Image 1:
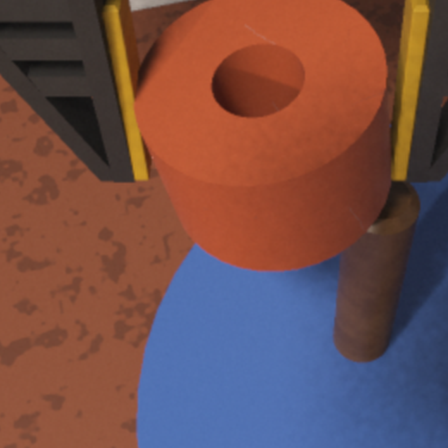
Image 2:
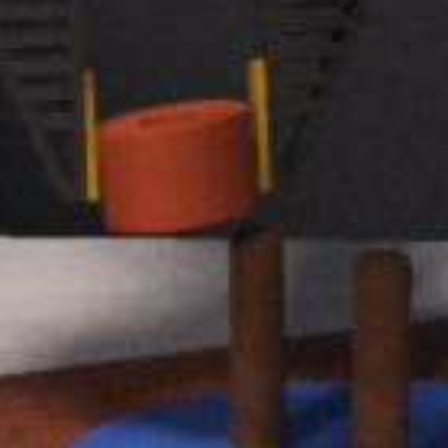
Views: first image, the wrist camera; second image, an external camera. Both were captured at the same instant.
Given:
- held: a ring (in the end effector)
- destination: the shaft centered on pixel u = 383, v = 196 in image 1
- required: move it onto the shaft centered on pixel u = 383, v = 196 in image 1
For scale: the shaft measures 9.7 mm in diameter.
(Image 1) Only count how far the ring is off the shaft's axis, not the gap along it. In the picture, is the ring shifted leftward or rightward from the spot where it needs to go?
It's shifted leftward.
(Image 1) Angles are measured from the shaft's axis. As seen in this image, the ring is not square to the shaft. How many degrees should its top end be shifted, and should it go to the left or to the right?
8 degrees, to the right
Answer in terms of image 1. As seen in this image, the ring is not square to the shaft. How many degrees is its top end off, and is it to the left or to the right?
8 degrees, to the left
